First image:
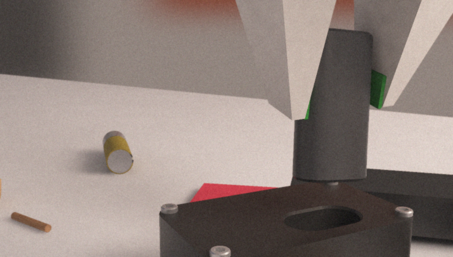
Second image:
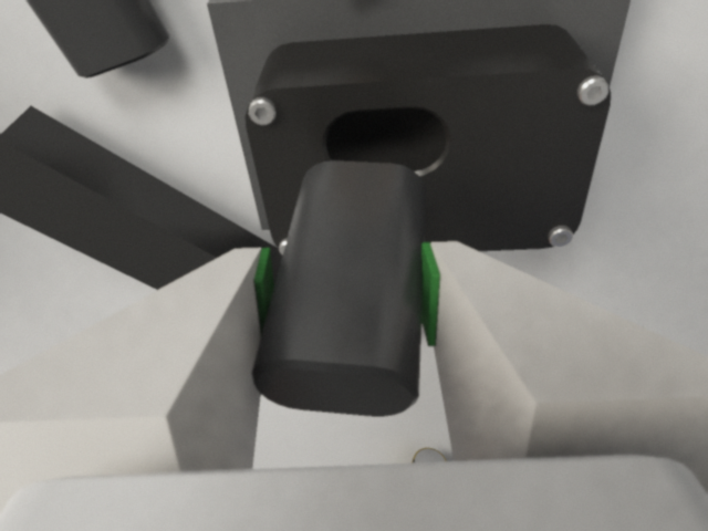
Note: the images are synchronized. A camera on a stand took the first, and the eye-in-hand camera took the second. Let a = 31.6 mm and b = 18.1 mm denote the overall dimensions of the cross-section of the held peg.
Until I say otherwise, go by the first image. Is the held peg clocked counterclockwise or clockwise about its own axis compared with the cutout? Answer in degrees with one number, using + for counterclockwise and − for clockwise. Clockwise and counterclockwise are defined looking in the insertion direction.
-3.5
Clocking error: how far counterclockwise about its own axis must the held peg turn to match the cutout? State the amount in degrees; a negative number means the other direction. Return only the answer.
3.5
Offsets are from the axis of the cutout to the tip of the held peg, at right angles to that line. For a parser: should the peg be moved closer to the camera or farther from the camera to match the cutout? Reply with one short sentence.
It should be moved closer to the camera.
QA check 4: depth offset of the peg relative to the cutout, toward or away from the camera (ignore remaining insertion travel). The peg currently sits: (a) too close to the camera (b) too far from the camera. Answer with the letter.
b
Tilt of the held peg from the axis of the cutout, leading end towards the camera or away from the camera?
towards
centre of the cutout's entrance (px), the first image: (322, 217)
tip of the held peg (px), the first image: (329, 178)
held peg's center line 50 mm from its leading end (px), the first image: (334, 53)
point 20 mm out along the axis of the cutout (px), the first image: (324, 168)
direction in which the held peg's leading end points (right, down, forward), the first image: [-0.03, 1.00, 0.06]
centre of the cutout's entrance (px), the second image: (385, 144)
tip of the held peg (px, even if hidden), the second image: (364, 187)
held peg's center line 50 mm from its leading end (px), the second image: (339, 354)
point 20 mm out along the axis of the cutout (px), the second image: (387, 186)
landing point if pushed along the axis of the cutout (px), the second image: (364, 159)
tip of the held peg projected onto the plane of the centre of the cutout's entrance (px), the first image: (327, 211)
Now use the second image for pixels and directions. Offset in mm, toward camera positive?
-4.5 mm
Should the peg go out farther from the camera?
No
